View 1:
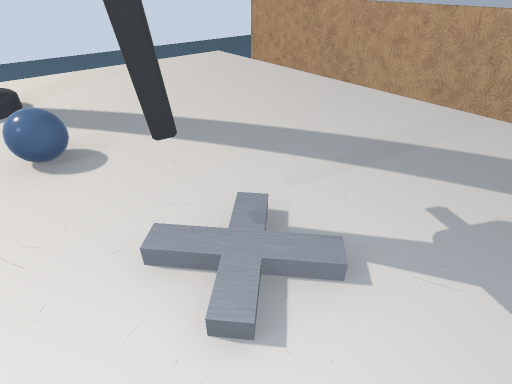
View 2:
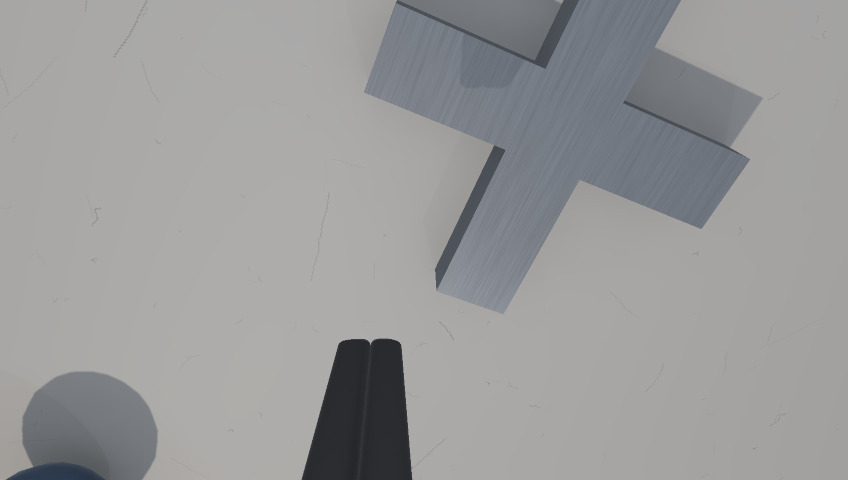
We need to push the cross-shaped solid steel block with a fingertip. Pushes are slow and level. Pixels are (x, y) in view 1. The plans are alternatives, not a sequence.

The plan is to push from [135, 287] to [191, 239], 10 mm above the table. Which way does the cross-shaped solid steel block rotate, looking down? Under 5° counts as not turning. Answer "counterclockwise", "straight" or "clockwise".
clockwise

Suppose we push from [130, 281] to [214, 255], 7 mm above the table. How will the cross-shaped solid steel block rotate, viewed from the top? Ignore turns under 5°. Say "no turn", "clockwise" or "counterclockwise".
clockwise

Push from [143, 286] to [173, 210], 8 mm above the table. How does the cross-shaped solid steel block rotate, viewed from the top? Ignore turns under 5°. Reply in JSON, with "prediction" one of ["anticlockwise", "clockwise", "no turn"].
{"prediction": "clockwise"}

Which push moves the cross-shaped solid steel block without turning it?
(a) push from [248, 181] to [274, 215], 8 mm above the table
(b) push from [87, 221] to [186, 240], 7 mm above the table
(b)

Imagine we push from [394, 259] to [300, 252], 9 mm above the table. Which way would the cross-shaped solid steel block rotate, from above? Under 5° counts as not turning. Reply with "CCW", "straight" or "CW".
straight

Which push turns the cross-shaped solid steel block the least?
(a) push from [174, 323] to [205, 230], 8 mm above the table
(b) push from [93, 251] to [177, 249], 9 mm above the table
(b)

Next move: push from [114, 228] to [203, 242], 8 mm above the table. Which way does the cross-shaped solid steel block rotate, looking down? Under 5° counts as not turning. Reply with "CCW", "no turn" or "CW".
no turn

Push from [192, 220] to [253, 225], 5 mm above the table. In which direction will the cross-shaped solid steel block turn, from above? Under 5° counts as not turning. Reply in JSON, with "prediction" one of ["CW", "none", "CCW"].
{"prediction": "CW"}
